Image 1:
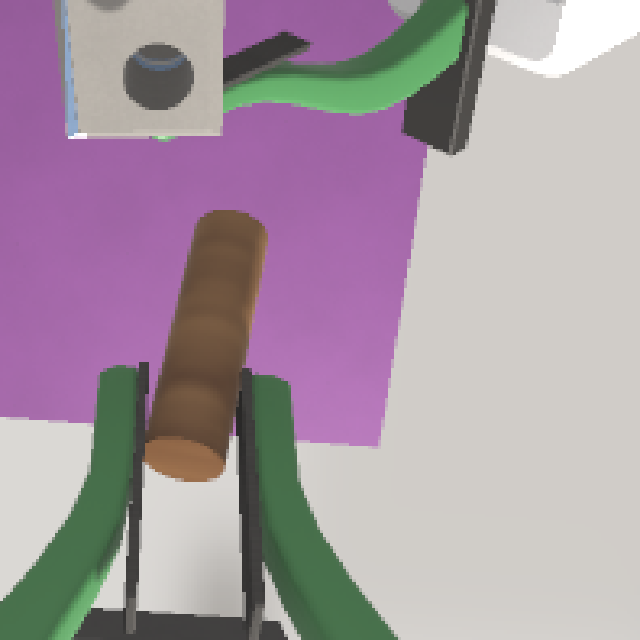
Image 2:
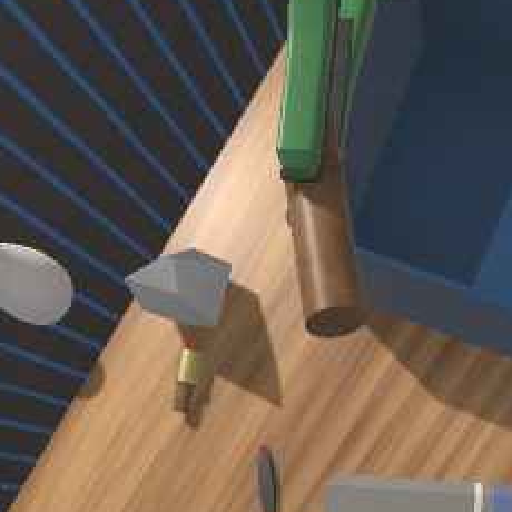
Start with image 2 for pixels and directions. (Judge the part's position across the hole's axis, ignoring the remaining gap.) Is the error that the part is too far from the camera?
No
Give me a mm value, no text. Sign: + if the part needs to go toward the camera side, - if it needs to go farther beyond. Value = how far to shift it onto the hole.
-9.7
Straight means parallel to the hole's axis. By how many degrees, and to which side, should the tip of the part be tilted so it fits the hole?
12° to the left
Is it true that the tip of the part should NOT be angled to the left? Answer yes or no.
no
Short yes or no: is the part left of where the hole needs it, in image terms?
Yes
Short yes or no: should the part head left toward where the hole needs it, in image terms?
No
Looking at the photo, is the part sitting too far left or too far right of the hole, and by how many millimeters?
Too far left, 10.9 mm
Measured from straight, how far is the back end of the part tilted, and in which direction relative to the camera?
11°, away from the camera
